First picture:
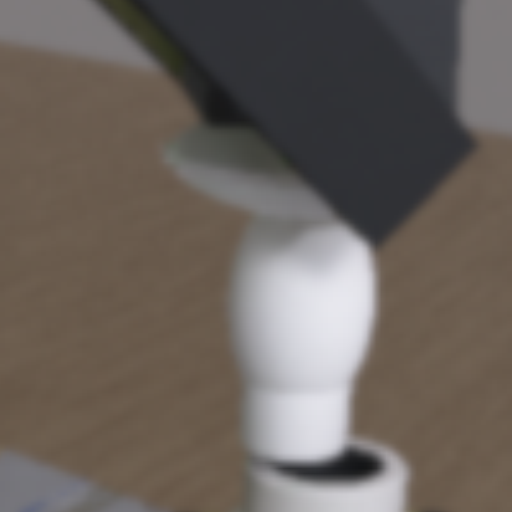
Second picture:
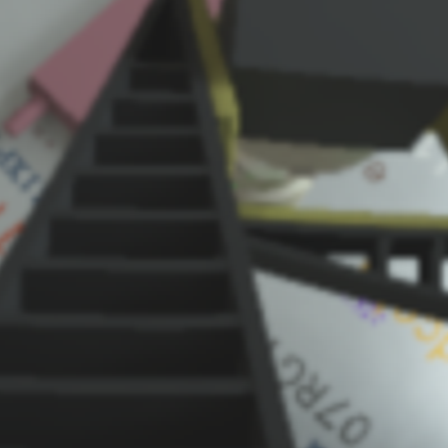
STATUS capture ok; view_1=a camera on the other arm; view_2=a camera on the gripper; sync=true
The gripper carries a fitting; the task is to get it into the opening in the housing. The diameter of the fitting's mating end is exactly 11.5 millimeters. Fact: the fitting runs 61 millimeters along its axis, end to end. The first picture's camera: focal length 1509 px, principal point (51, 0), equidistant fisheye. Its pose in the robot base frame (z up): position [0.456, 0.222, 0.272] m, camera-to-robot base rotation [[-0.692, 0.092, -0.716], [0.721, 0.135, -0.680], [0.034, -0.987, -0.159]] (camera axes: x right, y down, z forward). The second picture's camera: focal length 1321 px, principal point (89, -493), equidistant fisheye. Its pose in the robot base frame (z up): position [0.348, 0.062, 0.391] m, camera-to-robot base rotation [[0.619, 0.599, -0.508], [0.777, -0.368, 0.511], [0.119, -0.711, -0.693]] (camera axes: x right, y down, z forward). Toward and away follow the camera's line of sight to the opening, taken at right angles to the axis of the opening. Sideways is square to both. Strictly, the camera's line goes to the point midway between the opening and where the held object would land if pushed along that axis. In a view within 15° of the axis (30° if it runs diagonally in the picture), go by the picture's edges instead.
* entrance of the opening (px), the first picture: (326, 462)
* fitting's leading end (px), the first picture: (292, 443)
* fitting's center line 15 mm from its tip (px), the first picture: (300, 311)
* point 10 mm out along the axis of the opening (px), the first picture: (333, 376)
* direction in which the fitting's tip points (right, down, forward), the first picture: [-0.02, 1.00, 0.08]
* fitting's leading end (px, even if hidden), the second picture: (270, 144)
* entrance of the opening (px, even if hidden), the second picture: (268, 125)
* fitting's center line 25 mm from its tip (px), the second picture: (298, 88)
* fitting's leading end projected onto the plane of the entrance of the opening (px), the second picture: (268, 149)
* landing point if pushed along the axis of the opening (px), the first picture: (291, 463)
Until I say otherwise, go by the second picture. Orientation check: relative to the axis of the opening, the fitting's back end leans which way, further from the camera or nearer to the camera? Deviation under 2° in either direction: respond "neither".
neither
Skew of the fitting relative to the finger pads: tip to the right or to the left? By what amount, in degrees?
0°
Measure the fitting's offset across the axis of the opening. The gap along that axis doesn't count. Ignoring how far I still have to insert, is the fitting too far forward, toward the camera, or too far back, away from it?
It's too far forward.
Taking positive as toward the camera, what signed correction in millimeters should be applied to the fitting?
-4 mm
